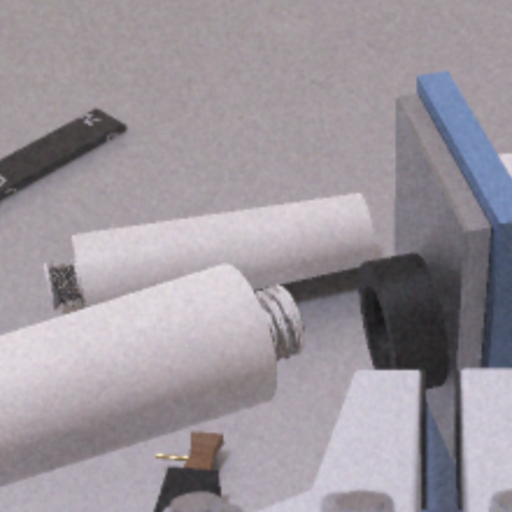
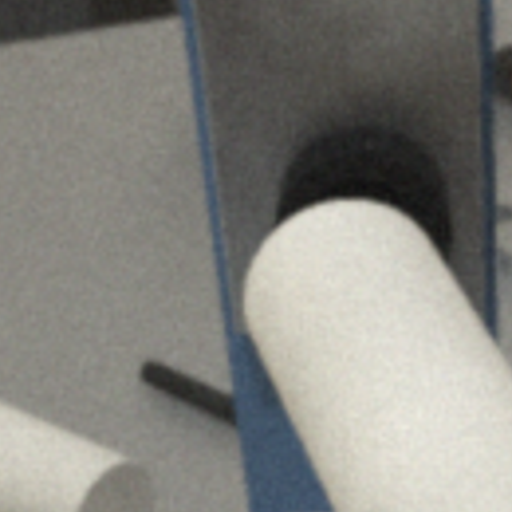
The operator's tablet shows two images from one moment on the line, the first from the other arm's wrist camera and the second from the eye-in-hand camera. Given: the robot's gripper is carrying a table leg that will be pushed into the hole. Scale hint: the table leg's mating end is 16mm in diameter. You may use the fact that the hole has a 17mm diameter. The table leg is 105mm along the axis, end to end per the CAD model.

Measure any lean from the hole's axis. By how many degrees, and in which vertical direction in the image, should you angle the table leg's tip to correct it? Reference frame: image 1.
6° down
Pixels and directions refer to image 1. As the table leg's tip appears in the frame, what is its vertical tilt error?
Tip tilted up
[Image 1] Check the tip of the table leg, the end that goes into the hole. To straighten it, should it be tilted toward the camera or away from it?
Toward the camera
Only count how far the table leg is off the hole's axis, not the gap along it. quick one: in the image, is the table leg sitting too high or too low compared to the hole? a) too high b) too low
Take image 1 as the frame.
a
